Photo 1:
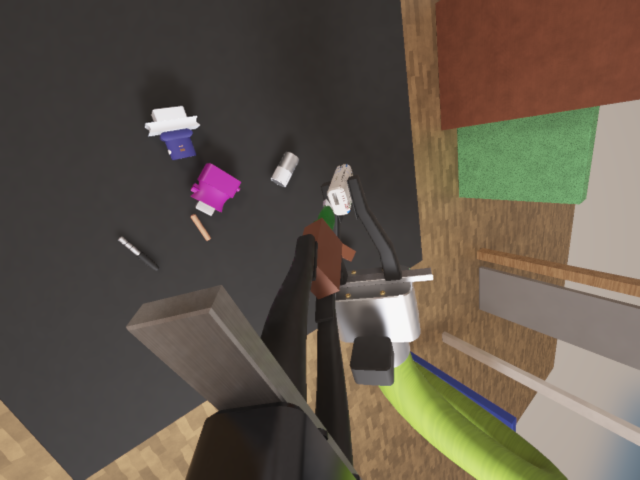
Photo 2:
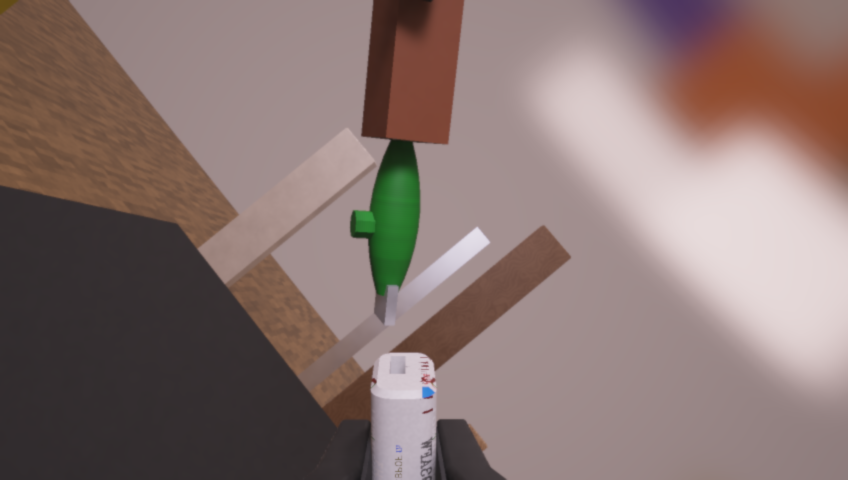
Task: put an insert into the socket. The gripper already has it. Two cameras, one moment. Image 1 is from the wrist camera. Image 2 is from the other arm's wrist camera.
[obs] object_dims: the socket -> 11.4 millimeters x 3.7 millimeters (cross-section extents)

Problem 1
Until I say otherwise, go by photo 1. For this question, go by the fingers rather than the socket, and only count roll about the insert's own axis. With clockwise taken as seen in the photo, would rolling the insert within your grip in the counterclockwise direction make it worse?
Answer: Yes
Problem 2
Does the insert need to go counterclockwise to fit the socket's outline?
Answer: No
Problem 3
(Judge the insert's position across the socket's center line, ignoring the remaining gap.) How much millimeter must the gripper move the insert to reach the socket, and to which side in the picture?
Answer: 4 mm to the right
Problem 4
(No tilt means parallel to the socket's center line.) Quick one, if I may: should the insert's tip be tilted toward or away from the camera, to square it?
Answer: Toward
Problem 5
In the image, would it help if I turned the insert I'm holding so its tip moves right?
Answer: Yes
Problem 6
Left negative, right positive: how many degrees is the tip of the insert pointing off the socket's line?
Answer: -5°
